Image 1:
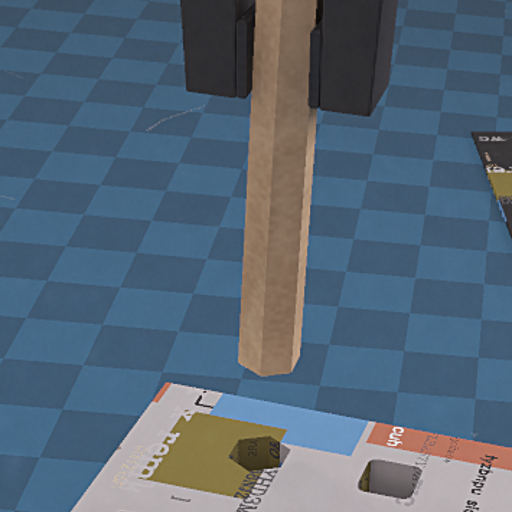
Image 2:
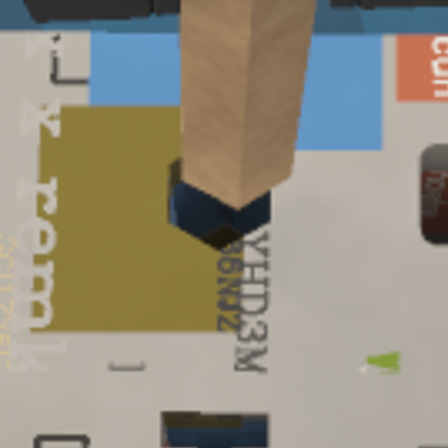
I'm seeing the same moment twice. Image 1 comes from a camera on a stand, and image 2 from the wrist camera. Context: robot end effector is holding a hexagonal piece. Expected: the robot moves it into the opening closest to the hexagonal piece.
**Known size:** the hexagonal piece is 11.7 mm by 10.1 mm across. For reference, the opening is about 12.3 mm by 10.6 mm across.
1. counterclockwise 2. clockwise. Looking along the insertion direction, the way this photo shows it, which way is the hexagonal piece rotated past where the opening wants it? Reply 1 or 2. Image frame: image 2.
1
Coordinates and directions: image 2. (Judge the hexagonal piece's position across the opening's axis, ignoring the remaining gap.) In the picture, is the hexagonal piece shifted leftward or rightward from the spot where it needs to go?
It's shifted rightward.
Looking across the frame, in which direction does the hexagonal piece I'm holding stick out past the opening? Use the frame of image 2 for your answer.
To the right.
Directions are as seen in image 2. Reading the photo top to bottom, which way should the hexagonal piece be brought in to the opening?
Toward the top
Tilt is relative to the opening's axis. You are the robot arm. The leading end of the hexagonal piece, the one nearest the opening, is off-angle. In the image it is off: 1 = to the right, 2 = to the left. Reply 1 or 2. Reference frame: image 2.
2
